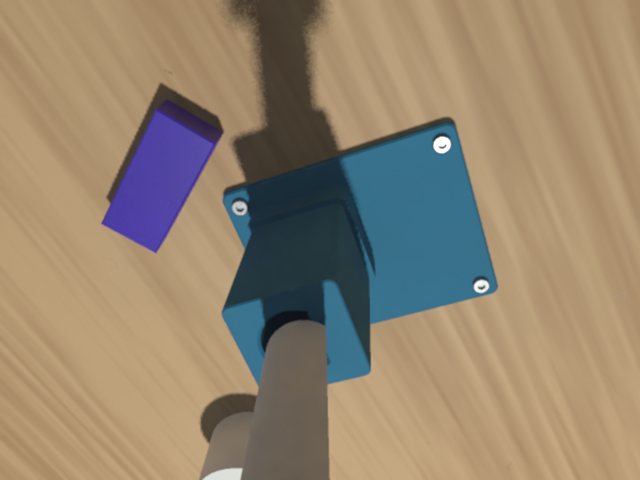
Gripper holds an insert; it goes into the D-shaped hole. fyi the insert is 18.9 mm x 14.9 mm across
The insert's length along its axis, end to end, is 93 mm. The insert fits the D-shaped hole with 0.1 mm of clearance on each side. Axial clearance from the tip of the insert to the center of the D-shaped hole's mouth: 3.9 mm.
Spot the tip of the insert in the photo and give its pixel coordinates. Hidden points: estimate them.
(304, 354)
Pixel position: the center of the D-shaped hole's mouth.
(297, 343)
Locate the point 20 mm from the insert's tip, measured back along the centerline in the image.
(301, 396)
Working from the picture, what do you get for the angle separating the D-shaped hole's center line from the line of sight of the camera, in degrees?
38
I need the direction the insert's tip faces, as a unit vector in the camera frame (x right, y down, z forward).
[0.00, -0.26, 0.96]
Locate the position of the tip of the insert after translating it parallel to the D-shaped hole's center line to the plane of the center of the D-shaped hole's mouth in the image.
(305, 344)
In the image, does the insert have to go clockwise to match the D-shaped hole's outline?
No.
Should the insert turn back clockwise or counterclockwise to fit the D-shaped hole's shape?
counterclockwise
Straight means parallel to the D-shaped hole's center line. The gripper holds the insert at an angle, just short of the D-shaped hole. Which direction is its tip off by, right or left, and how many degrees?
Left, 2 degrees
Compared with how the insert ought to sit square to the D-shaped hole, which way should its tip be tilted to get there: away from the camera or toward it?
Toward it
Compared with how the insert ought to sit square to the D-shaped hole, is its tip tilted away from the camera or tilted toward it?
Away from the camera
